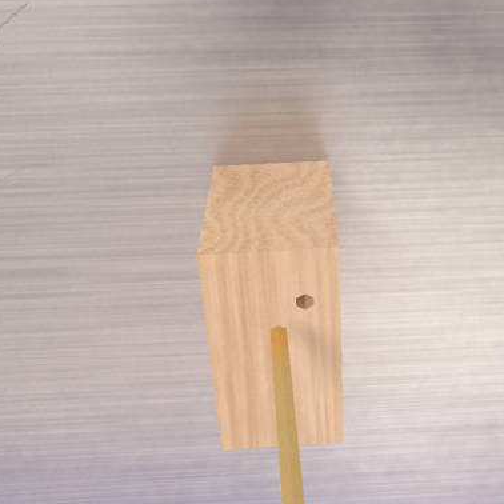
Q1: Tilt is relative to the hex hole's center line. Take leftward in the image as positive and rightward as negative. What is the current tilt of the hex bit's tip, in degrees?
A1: 4°
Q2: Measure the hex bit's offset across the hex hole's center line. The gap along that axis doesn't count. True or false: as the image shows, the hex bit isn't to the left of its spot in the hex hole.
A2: False
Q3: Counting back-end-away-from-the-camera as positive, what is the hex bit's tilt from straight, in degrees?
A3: -2 degrees
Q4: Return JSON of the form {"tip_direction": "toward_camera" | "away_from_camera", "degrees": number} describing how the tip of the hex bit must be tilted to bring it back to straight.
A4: {"tip_direction": "toward_camera", "degrees": 2}
